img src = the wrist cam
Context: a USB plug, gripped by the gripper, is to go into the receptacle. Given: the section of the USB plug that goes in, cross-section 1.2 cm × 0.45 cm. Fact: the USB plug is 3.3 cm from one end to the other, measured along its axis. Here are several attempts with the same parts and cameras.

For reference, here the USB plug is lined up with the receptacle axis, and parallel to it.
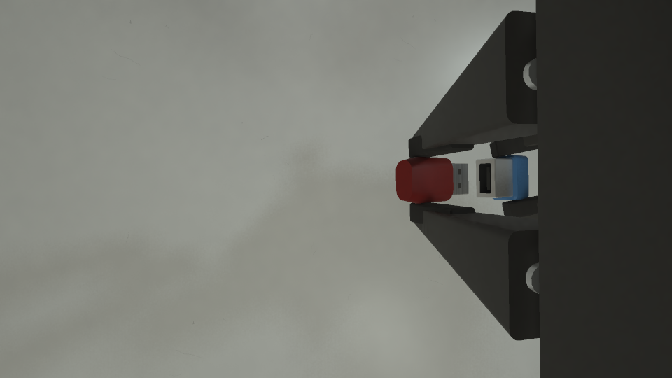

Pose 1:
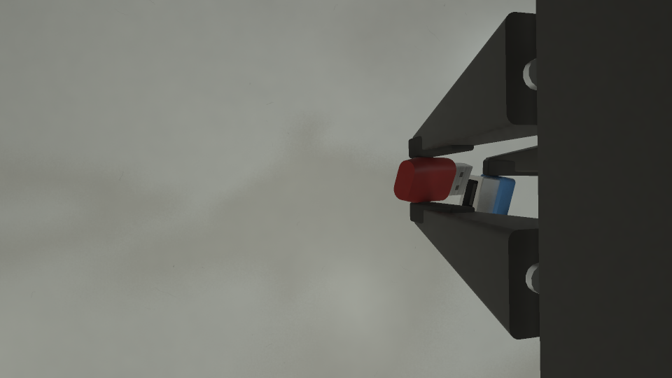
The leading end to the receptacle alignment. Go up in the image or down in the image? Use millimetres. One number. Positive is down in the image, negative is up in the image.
+6

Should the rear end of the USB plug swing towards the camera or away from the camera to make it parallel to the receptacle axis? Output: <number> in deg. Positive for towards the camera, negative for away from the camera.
0

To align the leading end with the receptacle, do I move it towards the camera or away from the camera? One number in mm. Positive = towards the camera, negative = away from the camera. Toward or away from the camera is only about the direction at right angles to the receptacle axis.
-6
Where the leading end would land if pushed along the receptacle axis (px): (484, 181)
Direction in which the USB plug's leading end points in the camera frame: [0.84, -0.03, 0.54]

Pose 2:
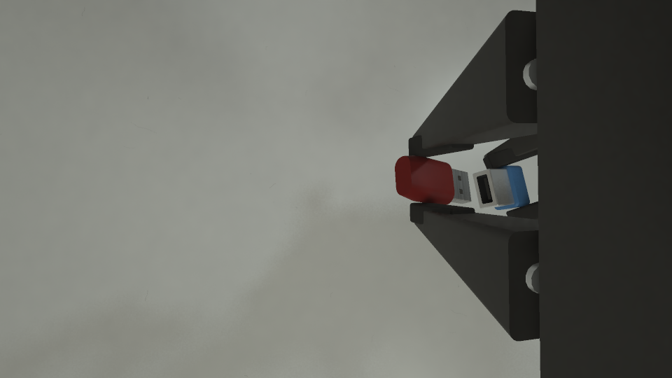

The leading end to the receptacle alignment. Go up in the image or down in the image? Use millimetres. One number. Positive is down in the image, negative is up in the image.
+1

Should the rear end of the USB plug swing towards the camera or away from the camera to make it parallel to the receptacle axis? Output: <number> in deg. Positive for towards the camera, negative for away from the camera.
+1

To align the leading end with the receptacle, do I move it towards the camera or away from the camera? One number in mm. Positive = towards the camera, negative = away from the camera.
-6
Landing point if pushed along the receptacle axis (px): (496, 186)
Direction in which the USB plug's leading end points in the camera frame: [0.85, 0.13, 0.50]

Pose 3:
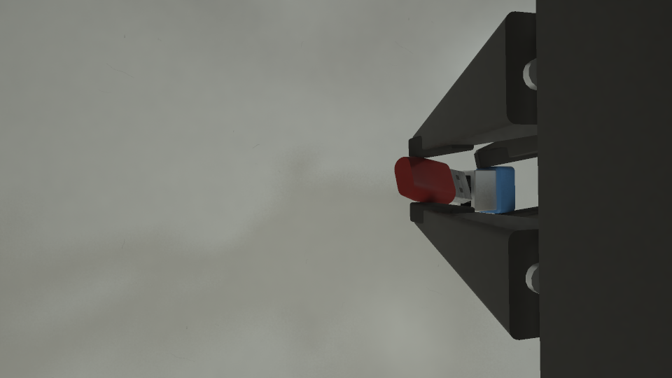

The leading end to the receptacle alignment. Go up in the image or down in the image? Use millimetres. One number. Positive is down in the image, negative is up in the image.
+1

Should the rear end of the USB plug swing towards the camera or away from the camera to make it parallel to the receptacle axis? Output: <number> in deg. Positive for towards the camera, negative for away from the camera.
-4

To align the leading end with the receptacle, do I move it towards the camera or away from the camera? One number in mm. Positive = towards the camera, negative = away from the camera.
-1
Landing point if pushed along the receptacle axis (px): (468, 187)
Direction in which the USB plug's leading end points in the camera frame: [0.84, 0.12, 0.53]

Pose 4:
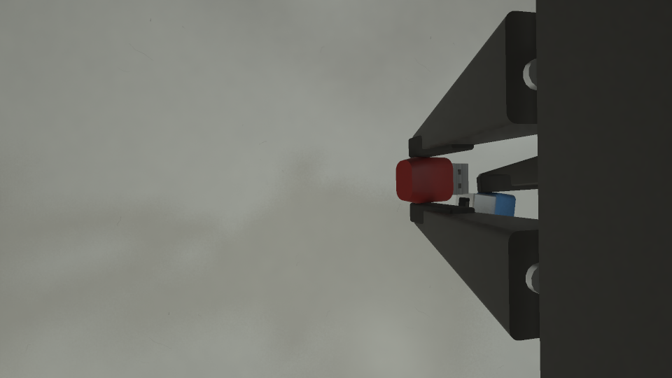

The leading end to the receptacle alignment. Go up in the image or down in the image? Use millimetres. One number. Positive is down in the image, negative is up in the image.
+14

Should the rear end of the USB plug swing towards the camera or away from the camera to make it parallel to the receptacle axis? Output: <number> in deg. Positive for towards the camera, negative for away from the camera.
-6
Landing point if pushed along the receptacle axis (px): (465, 179)
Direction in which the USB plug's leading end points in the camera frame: [0.84, -0.03, 0.54]

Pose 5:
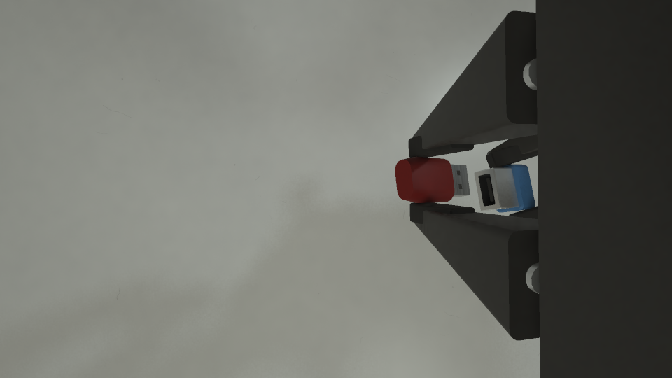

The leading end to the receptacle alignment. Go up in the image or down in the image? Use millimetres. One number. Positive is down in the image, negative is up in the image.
+4

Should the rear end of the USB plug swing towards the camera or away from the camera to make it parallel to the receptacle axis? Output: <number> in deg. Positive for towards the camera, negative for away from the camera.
0

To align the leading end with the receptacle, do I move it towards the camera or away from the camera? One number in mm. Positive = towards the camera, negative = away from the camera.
+4
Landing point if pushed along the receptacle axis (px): (478, 180)
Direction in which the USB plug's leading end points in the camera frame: [0.84, 0.00, 0.54]

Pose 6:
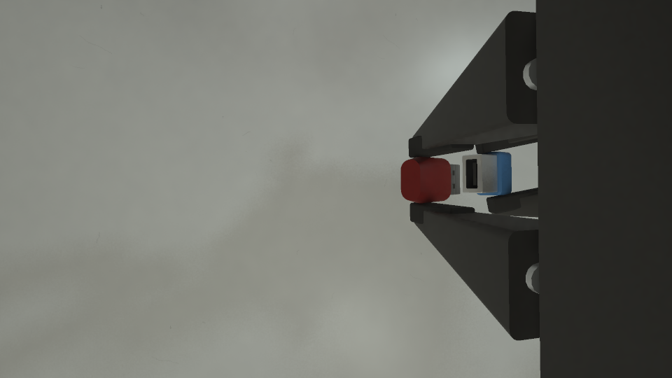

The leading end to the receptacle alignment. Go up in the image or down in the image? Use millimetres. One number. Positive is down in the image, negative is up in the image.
-2

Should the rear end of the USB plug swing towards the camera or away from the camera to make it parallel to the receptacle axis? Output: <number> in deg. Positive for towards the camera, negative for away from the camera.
-7

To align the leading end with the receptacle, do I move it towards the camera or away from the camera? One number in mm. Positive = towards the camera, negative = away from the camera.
+1
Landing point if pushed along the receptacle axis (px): (469, 179)
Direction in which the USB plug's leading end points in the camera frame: [0.72, -0.03, 0.69]

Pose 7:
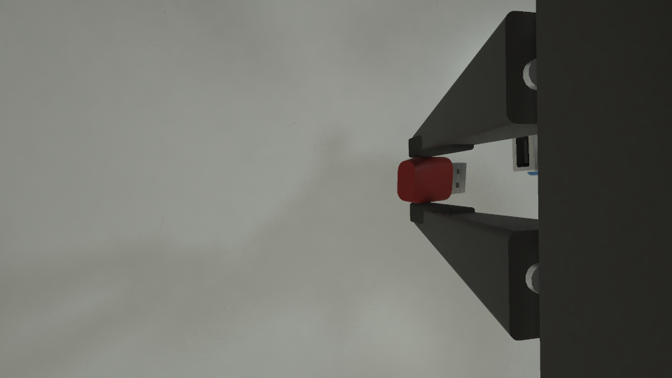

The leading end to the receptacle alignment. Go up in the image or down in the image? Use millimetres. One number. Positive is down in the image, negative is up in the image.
-11

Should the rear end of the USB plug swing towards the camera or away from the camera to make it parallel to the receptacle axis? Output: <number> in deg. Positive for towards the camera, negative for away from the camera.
-6

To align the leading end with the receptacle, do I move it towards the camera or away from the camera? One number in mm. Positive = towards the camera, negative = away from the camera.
+9
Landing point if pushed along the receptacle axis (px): (500, 176)
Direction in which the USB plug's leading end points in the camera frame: [0.81, -0.06, 0.59]
